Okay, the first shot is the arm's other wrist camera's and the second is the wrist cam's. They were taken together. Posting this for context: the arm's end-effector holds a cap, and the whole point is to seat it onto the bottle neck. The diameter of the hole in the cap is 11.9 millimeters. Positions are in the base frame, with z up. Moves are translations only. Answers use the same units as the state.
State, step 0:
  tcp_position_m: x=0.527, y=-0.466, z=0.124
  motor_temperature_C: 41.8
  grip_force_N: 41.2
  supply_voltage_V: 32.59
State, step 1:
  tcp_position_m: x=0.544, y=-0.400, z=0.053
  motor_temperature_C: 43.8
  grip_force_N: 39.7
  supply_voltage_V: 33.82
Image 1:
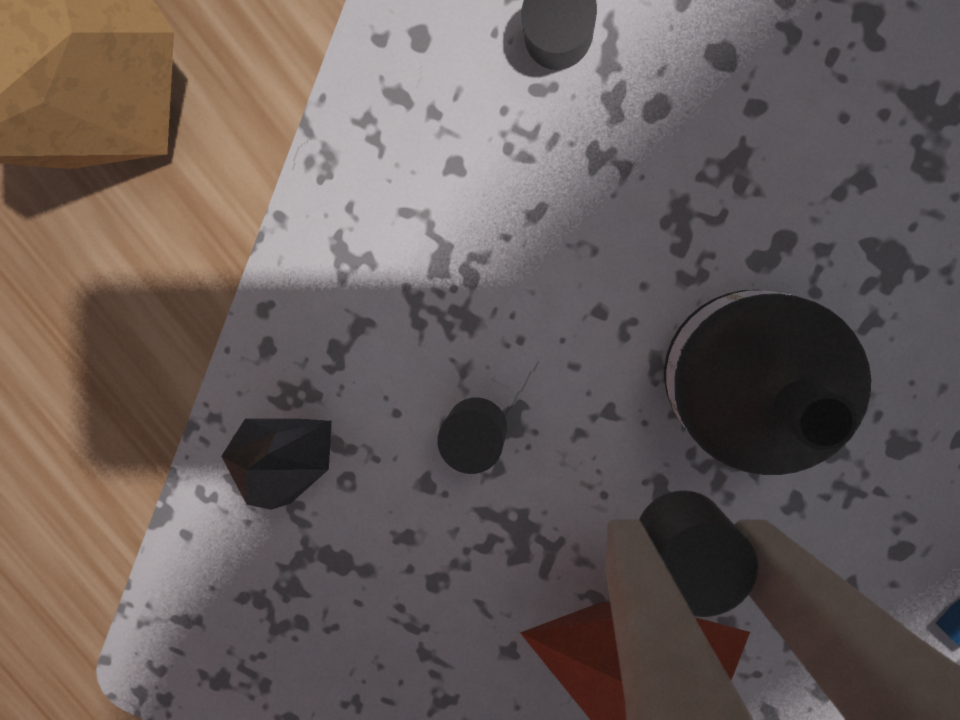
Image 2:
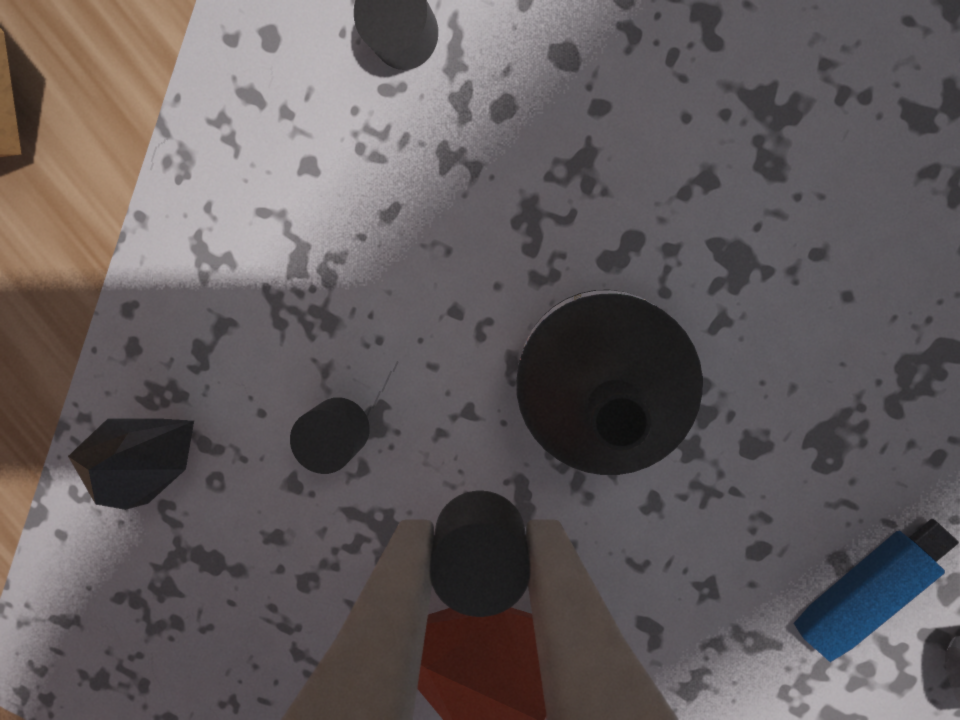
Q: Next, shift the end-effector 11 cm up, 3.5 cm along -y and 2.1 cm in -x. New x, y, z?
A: x=0.523, y=-0.435, z=0.163
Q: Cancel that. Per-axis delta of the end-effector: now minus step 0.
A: x=0.017, y=0.066, z=-0.071
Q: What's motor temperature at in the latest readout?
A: 43.8 C
